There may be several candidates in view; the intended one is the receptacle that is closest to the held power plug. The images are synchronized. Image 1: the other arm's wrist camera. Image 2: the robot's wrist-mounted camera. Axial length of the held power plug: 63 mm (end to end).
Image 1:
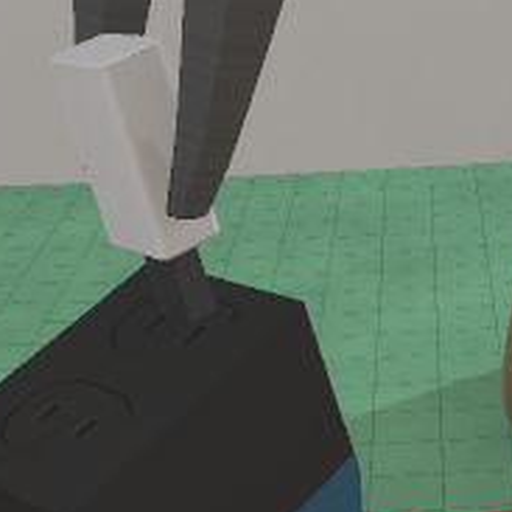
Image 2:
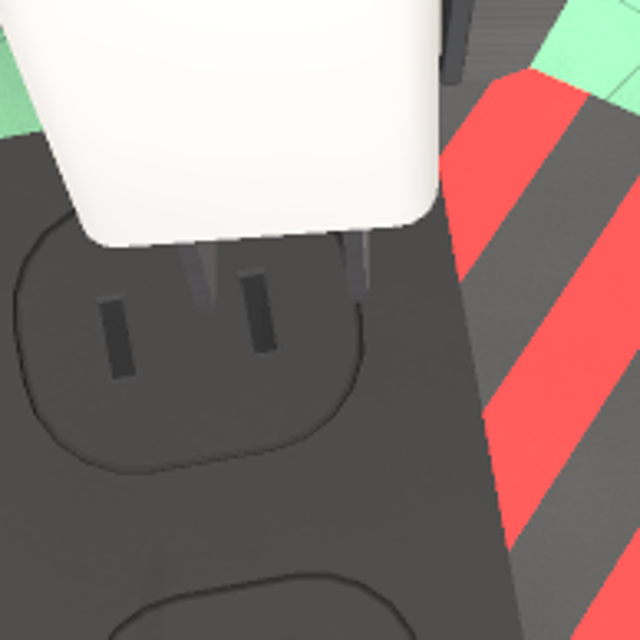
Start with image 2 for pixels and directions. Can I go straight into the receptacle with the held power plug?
No. Tilt the held power plug's tail end 8 degrees right and 6 degrees towards the camera, pivoting on its tip. Twist it 10 degrees counterclockwise, as seen from its tail end. Move the held power plug 8.0 mm left and 1.8 mm towards the camera. Then guide it straight in.

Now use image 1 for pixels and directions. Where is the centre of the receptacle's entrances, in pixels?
(173, 327)

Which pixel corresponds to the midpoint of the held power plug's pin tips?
(189, 311)

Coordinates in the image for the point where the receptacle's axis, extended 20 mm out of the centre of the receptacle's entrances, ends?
(146, 255)

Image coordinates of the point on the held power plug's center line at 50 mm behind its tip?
(120, 102)

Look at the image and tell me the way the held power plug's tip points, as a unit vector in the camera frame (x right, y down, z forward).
[0.27, 0.93, 0.23]

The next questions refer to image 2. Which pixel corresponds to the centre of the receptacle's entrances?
(188, 324)

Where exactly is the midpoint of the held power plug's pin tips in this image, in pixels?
(282, 272)

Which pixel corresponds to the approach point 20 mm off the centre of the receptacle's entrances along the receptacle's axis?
(182, 213)

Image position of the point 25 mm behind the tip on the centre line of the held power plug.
(245, 68)

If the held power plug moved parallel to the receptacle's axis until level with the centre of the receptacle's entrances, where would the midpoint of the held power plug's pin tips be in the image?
(279, 306)

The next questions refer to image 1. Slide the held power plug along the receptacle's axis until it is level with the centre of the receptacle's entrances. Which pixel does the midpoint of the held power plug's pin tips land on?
(198, 334)
